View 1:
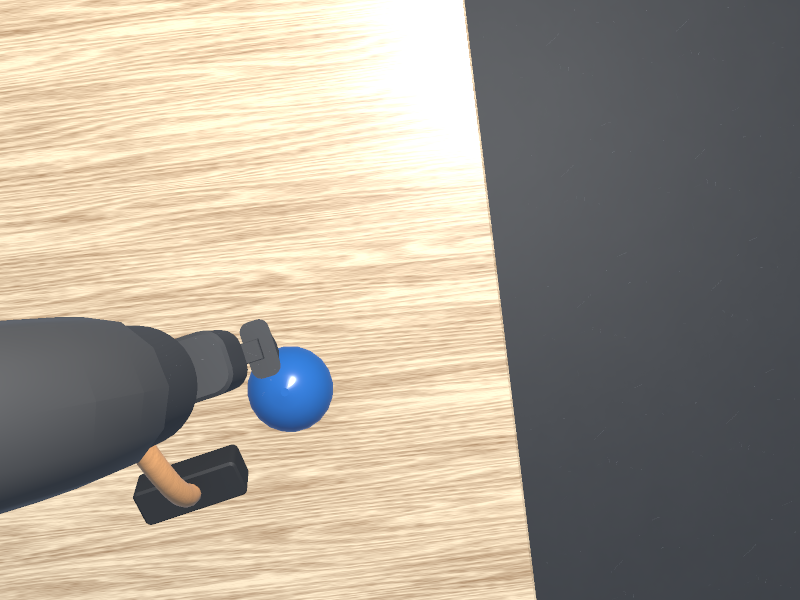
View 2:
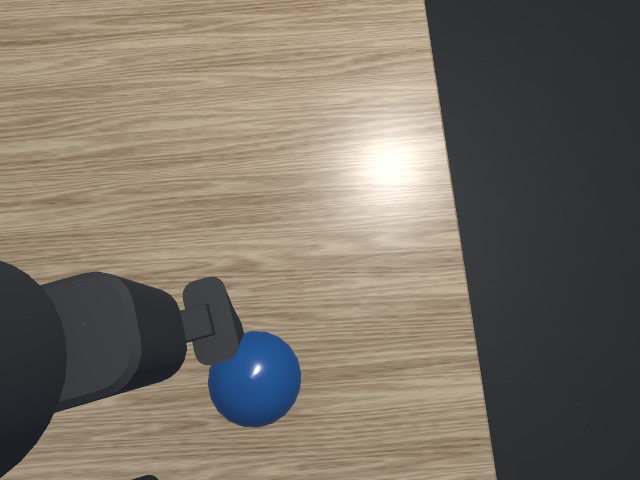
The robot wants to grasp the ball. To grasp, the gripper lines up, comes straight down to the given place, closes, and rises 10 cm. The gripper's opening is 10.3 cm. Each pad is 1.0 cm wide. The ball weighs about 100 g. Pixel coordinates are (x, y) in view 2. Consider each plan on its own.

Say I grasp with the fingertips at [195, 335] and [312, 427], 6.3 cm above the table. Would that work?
No.

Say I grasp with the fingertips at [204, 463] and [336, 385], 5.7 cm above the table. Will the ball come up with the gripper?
No.

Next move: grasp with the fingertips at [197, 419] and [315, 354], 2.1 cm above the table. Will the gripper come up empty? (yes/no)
no
